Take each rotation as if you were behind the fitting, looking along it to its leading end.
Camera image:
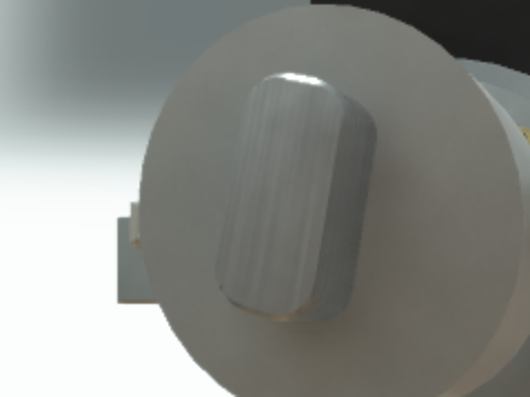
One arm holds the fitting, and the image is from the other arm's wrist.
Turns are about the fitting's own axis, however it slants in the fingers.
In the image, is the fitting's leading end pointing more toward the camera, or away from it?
toward
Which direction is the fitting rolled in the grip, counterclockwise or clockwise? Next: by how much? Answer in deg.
counterclockwise, 15°
